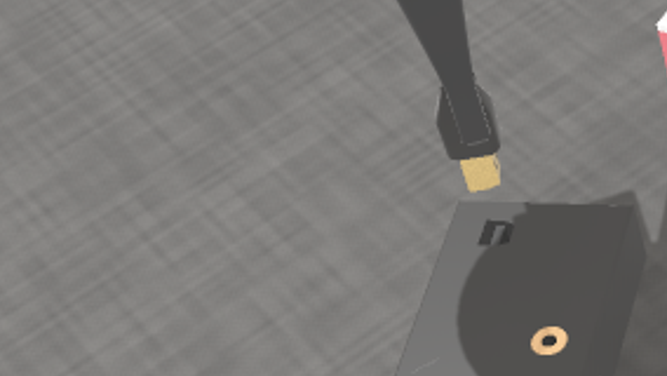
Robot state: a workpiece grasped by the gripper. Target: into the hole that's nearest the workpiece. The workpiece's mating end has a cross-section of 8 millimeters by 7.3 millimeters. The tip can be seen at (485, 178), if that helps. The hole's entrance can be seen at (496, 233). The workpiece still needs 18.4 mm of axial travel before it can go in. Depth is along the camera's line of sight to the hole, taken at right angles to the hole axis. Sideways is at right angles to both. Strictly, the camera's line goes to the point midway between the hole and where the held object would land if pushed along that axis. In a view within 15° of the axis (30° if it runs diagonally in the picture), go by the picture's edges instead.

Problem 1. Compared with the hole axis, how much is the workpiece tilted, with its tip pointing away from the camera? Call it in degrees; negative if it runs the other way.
0
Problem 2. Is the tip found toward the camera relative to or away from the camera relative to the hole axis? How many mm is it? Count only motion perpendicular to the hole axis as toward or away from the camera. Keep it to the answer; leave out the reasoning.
0 mm
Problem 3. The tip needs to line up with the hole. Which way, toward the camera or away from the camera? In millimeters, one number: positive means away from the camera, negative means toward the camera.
0
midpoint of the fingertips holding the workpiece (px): (470, 114)
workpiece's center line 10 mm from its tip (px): (476, 149)
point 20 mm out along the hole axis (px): (478, 176)
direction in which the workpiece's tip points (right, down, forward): [0.10, 0.74, 0.67]
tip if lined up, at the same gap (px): (480, 181)
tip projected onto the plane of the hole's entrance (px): (502, 230)
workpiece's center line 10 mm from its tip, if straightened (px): (476, 149)
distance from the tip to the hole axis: 1 mm
